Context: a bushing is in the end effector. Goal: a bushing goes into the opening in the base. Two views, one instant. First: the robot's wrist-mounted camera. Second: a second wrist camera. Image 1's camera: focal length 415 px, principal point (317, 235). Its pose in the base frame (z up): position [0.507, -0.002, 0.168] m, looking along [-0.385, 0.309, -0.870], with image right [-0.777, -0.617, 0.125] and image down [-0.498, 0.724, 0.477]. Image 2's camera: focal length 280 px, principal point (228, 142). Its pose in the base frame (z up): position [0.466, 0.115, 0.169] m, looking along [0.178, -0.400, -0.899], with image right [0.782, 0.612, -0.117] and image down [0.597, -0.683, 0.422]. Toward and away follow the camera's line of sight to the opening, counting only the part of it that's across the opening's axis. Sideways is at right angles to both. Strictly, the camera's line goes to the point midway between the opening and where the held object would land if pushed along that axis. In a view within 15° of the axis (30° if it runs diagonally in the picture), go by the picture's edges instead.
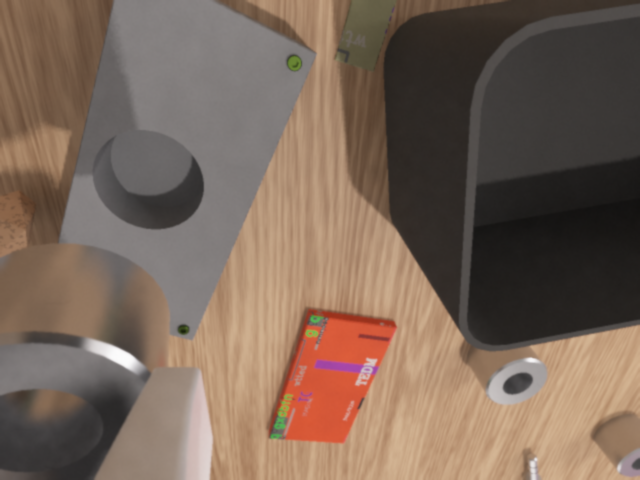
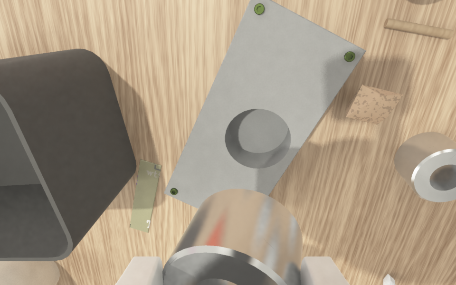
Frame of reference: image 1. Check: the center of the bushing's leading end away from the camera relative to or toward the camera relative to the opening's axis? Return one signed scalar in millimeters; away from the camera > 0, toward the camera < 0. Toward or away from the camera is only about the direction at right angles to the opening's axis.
-1.2

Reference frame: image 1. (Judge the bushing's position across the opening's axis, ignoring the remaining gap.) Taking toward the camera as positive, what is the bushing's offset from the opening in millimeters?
1.2 mm

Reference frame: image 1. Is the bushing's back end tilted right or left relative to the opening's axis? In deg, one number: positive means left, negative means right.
-7

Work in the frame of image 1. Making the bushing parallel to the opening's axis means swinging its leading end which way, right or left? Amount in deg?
right, 7 degrees
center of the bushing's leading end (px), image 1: (73, 323)
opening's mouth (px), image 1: (149, 182)
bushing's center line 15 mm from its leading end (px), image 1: (53, 383)
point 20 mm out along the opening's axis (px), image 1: (134, 207)
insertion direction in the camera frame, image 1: [-0.12, -0.48, 0.87]
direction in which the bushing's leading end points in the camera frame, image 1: [-0.28, -0.46, 0.84]
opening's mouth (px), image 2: (257, 140)
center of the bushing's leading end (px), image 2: (246, 235)
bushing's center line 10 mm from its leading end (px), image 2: (238, 259)
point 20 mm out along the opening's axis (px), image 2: (256, 157)
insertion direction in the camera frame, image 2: [0.12, -0.42, 0.90]
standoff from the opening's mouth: 73.4 mm
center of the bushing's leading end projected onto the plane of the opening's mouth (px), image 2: (253, 139)
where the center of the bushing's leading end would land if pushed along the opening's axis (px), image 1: (155, 182)
